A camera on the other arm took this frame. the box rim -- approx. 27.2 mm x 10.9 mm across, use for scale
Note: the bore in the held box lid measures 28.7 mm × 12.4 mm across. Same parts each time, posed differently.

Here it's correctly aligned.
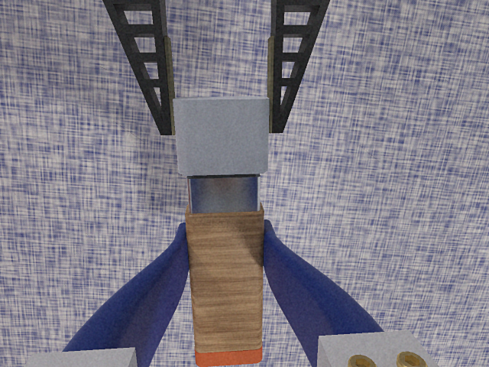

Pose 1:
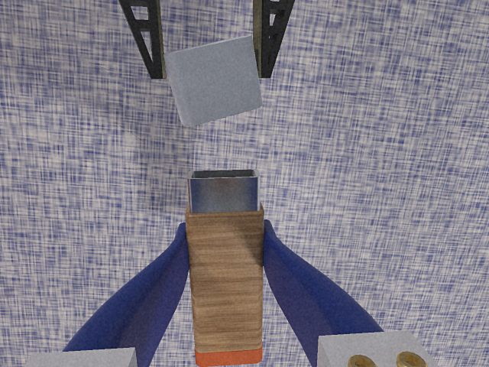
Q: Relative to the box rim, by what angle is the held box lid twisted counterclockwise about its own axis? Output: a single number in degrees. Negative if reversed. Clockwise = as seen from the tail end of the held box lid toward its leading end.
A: 14
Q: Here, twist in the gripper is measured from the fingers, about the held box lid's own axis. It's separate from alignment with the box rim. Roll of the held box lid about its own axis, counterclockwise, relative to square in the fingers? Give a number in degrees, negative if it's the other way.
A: 0
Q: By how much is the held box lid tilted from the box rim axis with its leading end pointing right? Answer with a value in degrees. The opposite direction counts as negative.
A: 11
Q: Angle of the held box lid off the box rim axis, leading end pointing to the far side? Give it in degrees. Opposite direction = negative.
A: 8
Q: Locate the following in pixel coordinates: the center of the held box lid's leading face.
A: [221, 113]

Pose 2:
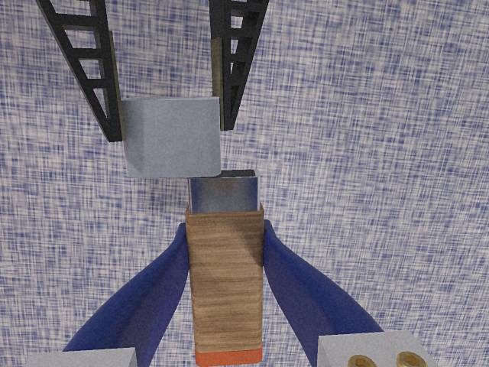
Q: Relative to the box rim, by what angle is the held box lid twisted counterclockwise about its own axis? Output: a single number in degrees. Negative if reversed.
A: -1
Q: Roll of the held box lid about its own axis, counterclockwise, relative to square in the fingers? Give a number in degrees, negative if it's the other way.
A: -28
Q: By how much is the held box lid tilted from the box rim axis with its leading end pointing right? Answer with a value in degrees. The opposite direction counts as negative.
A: 0
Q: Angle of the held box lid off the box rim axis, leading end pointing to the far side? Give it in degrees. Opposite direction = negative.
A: 0
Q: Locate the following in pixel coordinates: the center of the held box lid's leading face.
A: [176, 171]

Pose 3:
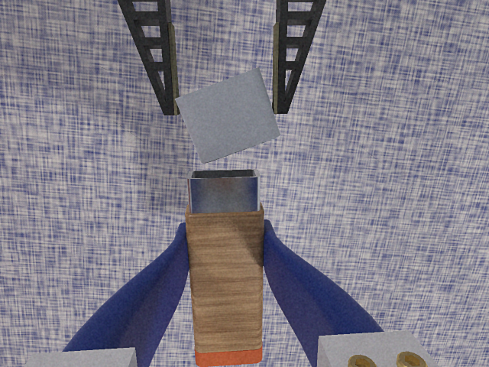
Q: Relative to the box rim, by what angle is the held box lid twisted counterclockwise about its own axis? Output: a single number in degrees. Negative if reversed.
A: -2
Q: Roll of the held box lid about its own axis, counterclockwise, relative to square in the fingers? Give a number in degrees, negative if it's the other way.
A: 0
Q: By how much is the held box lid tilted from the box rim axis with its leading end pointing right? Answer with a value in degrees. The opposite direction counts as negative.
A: 19
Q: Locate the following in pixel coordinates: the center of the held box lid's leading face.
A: [240, 146]

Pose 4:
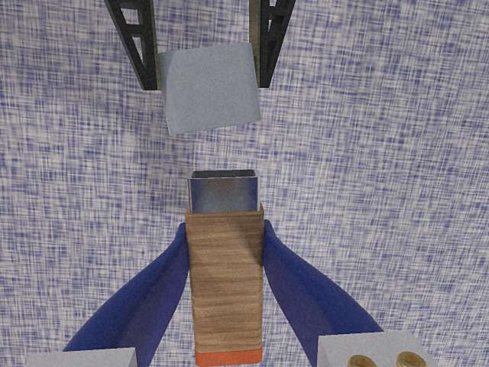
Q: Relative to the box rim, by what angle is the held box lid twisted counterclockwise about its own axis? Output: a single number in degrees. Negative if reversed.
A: 5
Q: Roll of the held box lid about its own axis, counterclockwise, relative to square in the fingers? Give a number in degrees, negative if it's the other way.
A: -16
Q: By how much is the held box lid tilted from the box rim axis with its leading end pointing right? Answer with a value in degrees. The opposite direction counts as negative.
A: 8
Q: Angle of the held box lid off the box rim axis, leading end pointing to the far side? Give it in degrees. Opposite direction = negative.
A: -8
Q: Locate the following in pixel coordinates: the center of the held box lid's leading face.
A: [215, 128]

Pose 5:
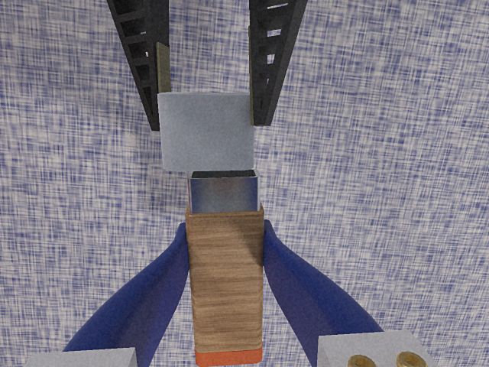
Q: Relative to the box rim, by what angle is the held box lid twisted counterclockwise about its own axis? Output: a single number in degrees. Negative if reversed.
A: 1
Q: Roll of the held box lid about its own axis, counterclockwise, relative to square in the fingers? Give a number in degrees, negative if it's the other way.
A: 26
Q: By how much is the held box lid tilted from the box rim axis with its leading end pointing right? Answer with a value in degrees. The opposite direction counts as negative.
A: -1
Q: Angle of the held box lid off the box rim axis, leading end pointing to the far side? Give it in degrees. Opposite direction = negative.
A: 0
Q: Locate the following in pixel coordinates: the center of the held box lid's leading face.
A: [209, 164]

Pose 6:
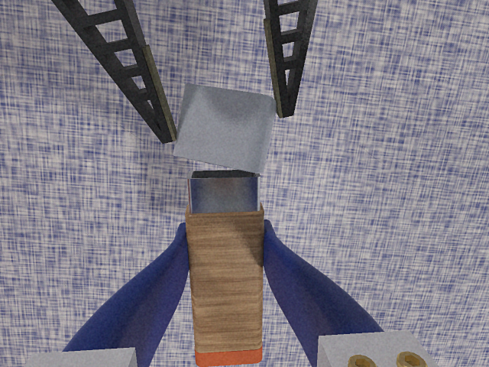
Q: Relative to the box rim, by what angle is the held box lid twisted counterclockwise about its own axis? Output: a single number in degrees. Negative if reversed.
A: -22
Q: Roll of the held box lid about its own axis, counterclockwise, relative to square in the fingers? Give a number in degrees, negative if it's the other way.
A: -17
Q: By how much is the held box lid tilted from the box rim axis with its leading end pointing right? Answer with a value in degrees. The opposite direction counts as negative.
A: -12
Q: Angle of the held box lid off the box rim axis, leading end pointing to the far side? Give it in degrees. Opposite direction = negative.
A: -12
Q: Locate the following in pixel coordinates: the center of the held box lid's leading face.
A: [218, 164]
